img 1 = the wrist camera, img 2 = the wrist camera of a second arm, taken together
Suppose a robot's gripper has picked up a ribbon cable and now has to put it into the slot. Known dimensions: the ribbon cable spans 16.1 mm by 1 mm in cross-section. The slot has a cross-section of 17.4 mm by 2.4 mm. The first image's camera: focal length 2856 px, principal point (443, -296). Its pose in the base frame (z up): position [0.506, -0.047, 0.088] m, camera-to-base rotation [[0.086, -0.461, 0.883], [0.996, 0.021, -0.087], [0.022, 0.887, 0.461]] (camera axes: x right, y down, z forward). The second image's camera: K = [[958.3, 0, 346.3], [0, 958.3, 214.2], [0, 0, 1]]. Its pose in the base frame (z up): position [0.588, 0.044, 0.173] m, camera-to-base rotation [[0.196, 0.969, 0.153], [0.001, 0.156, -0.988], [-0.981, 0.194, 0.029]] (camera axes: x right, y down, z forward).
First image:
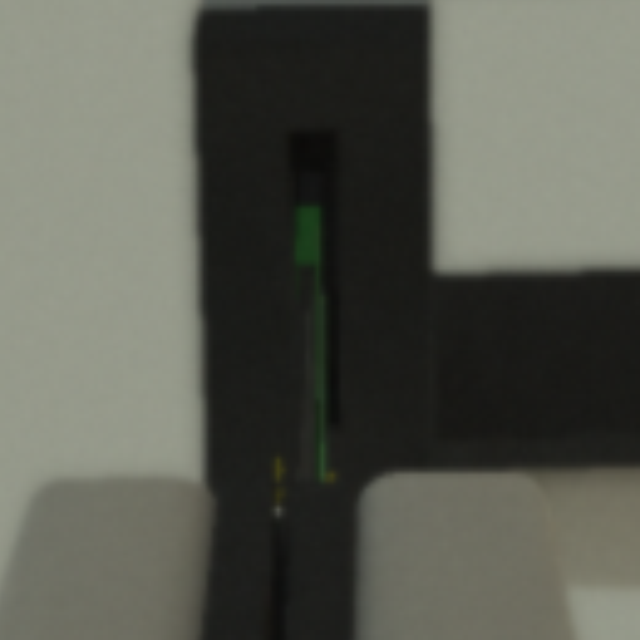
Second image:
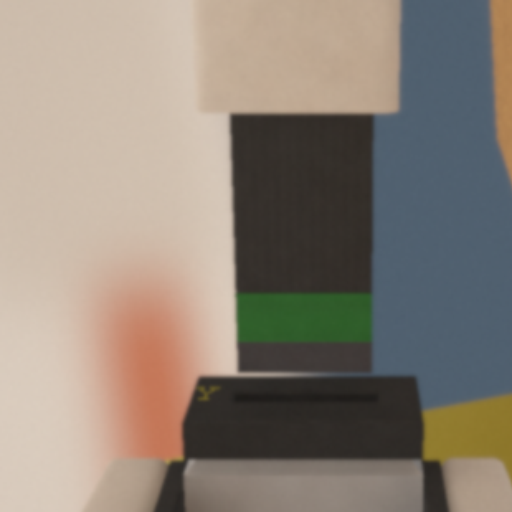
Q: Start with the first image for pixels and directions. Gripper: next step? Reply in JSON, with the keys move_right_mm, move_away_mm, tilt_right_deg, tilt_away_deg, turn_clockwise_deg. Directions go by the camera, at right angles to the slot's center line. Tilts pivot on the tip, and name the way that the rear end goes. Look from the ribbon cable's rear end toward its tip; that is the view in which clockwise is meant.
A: {"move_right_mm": 0.0, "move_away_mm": 0.0, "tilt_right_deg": 0, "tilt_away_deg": 0, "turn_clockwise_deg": 0}
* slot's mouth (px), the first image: (315, 282)
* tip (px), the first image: (314, 312)
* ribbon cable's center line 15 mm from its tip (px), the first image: (305, 465)
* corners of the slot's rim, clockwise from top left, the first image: (290, 133), (335, 133), (340, 426), (296, 427)
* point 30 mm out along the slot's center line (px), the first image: (296, 609)
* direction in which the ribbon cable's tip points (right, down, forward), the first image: [-0.01, -0.28, 0.96]
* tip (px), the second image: (304, 371)
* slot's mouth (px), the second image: (305, 396)
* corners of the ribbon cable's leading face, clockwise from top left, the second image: (238, 369), (371, 369), (372, 372), (237, 372)
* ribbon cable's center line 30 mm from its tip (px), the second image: (301, 123)
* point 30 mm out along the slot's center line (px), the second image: (302, 151)
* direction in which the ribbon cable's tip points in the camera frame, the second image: [0.00, 0.97, 0.26]
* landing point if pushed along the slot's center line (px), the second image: (305, 396)
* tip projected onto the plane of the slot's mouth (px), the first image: (315, 282)
